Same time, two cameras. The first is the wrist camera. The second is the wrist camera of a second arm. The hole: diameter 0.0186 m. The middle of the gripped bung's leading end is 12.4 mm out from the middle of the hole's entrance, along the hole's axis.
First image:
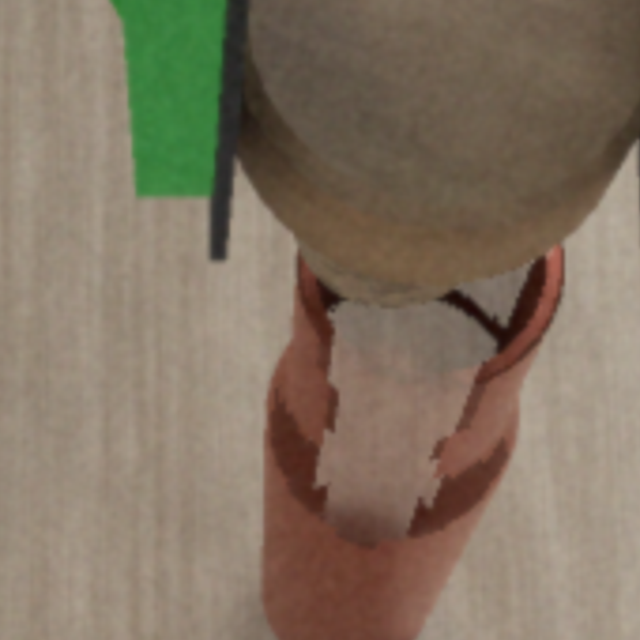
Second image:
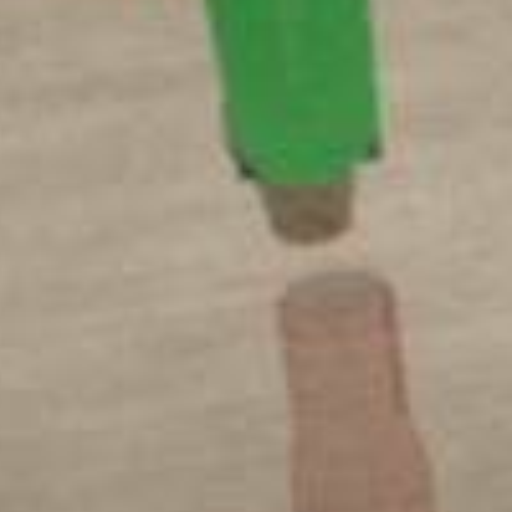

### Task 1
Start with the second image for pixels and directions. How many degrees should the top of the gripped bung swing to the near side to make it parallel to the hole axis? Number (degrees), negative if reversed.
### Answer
-3

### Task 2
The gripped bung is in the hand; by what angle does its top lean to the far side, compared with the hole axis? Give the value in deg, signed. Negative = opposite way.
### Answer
-3

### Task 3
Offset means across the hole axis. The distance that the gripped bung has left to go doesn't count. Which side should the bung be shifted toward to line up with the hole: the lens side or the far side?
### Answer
the lens side

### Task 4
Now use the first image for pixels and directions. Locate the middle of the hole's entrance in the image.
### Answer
[430, 263]

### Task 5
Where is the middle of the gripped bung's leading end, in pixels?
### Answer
[390, 214]

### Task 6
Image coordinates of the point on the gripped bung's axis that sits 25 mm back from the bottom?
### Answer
[451, 17]

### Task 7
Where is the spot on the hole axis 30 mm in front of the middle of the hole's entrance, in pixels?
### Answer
[483, 59]

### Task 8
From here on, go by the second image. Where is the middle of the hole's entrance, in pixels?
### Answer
[333, 296]

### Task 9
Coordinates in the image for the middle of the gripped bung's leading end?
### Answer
[312, 224]

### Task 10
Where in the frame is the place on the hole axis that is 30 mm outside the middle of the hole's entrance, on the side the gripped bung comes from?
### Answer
[311, 140]

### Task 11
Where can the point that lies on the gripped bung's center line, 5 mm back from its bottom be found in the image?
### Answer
[309, 200]

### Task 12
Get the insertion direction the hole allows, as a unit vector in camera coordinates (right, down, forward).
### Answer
[0.10, 0.87, 0.48]

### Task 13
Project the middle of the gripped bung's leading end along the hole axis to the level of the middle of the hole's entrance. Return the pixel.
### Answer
[321, 286]

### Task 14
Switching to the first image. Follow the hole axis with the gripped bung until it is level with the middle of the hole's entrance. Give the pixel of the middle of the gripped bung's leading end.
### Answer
[377, 284]

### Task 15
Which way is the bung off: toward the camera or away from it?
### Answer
Toward the camera, 2.6 mm.

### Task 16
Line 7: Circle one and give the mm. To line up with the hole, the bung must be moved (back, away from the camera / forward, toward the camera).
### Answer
Back, away from the camera, 2.6 mm
